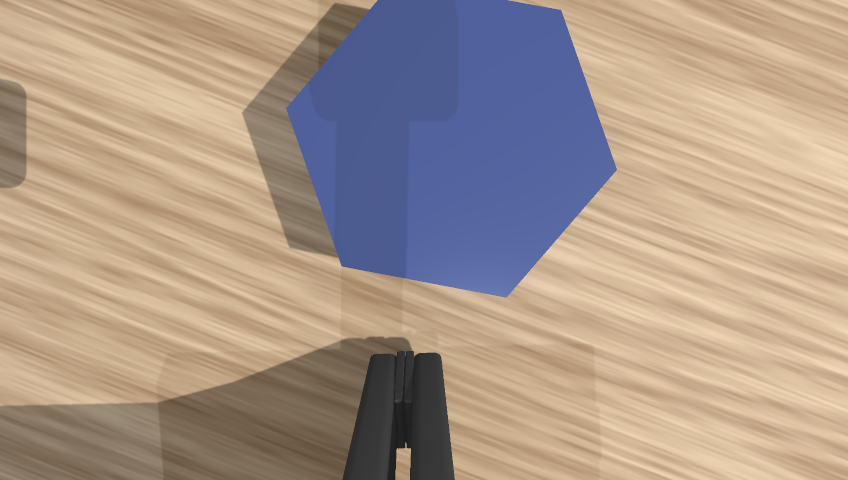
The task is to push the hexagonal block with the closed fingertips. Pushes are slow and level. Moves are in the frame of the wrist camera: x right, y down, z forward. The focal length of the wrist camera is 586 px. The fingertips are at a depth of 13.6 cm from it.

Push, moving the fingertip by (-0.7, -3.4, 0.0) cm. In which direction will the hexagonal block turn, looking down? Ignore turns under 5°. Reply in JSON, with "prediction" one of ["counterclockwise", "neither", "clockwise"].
{"prediction": "clockwise"}
